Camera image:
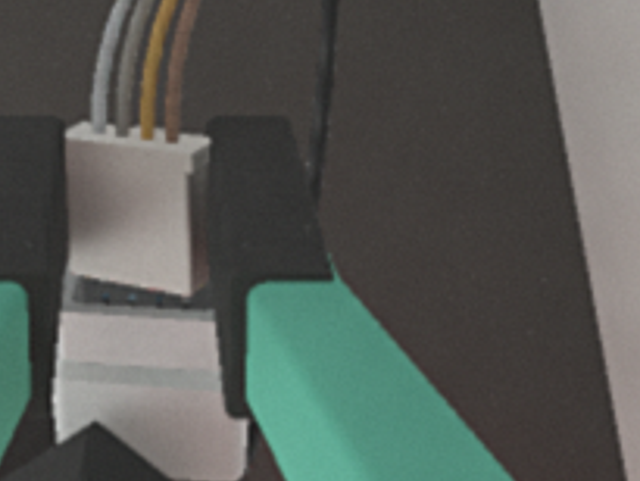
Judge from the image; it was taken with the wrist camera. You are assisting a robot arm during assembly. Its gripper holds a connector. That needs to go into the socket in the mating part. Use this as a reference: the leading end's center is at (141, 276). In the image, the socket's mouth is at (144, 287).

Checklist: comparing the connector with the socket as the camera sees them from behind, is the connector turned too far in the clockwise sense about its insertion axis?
Yes
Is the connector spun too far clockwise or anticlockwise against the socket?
clockwise
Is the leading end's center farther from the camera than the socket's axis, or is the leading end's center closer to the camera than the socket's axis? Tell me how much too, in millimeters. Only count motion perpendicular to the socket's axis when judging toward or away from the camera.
Closer, 1.8 mm
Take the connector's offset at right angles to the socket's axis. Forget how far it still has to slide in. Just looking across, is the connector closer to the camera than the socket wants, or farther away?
closer
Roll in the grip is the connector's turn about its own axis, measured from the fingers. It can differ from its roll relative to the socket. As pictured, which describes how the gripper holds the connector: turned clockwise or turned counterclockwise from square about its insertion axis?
It's held turned clockwise from square.
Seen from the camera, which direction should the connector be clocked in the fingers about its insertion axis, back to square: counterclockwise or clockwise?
counterclockwise
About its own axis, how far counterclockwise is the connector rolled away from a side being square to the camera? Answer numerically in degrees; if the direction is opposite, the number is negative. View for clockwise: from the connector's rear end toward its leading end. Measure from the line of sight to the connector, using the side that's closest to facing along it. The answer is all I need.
-30
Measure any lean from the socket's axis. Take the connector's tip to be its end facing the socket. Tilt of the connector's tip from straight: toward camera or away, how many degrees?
Toward, 20°
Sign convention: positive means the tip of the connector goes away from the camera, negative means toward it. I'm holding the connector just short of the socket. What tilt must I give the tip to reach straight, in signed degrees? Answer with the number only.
20
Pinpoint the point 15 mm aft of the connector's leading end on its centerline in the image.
(135, 141)
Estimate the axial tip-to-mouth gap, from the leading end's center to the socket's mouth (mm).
3.3 mm
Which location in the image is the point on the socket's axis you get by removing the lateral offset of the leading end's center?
(143, 264)
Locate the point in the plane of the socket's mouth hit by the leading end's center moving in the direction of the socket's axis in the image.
(142, 299)
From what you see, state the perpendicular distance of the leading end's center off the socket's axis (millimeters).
1.8 mm
